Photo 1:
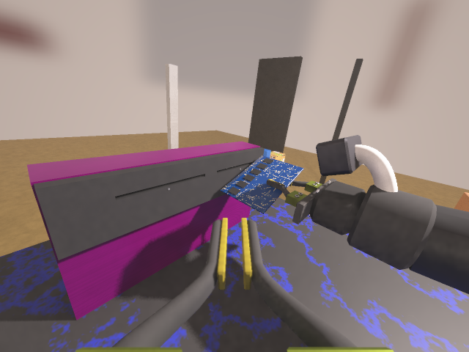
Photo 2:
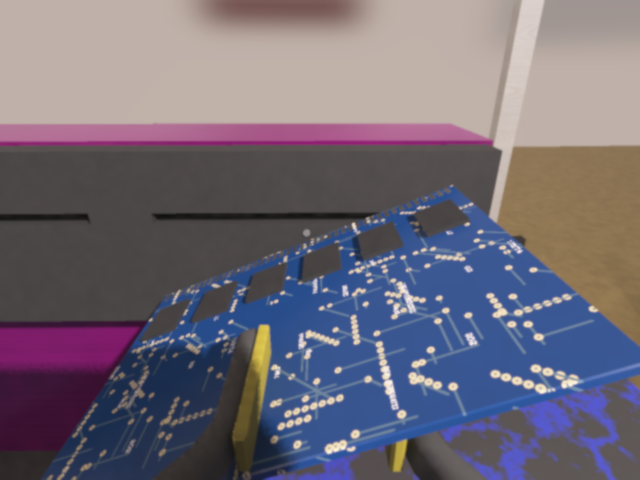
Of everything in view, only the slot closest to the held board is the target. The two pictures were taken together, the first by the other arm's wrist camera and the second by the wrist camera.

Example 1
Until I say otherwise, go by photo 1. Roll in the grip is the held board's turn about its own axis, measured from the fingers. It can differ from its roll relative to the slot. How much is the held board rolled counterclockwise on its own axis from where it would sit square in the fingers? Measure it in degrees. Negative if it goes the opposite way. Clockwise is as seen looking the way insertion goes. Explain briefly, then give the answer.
Across its leading end, its midline runs from (221, 189) to (261, 156)
Square in the fingers, that would run from (220, 178) to (260, 166)
So it's rolled about 23° counterclockwise
Answer: 23
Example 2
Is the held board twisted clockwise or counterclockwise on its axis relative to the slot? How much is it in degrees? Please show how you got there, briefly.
Across its leading end, its midline runs from (221, 189) to (261, 156)
Matched to the slot, that would run from (220, 178) to (260, 166)
So it's rolled about 23° counterclockwise
Answer: Counterclockwise, 23 deg
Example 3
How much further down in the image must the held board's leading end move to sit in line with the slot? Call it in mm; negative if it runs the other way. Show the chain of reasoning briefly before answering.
Leading end at (243, 171), slot at (240, 165)
Gap along the axis ≈ 6.3 mm
Pushed straight in, it lands at (239, 170)
Its miss has a component of 4.4 px down in the image
Scale that way ≈ 0.74 px/mm
Offset = 4.4 / 0.74 = 5.9 mm
Answer: -5.9
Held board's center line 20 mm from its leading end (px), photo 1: (255, 176)
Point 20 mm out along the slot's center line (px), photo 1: (252, 170)
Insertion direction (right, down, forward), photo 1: [-0.74, -0.32, 0.60]
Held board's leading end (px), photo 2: (300, 246)
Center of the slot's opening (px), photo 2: (306, 218)
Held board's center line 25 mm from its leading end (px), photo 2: (295, 296)
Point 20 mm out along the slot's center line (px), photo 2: (304, 249)
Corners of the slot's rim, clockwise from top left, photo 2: (152, 213), (458, 211), (456, 222), (154, 224)
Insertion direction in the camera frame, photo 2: [-0.01, -0.42, 0.91]
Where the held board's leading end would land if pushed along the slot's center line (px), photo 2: (301, 236)
